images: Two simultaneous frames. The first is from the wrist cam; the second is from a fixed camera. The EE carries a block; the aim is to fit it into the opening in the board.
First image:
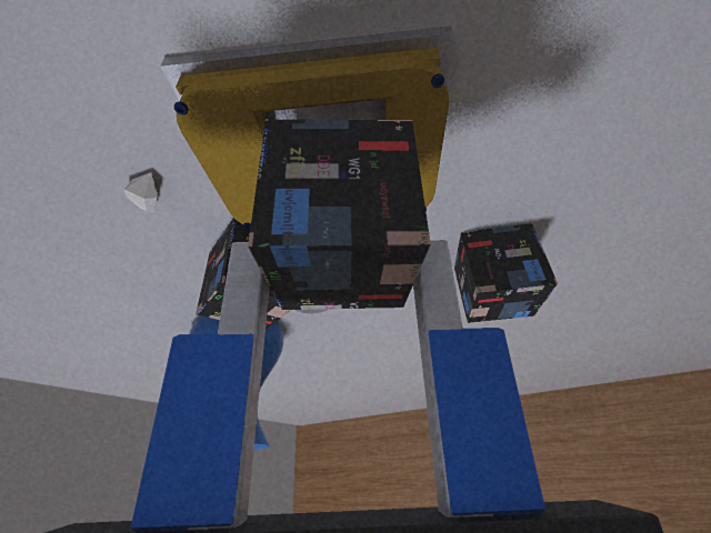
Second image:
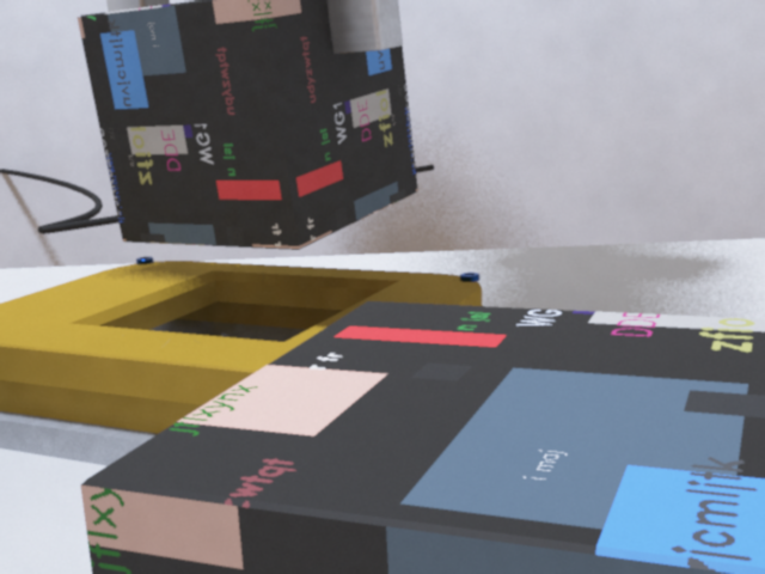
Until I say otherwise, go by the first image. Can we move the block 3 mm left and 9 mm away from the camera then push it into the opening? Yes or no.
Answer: No. Tilt the block's rear end 6° toward the camera, pivoting on its leading end. Roll it 6° counterclockwise, as seen from its rear end. Then make that move, and slide it straight in.
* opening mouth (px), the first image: (332, 160)
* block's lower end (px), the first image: (340, 171)
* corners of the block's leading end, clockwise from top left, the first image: (265, 118), (412, 119), (394, 208), (288, 208)
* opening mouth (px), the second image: (242, 300)
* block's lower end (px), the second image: (274, 216)
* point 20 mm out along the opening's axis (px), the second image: (234, 208)
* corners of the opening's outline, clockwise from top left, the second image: (83, 321), (214, 272), (387, 282), (280, 338)
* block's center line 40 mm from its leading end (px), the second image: (245, 27)
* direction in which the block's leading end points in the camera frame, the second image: [0.12, 0.95, 0.30]
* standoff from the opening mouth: 17 mm
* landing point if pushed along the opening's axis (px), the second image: (280, 292)
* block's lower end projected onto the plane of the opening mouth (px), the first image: (339, 141)
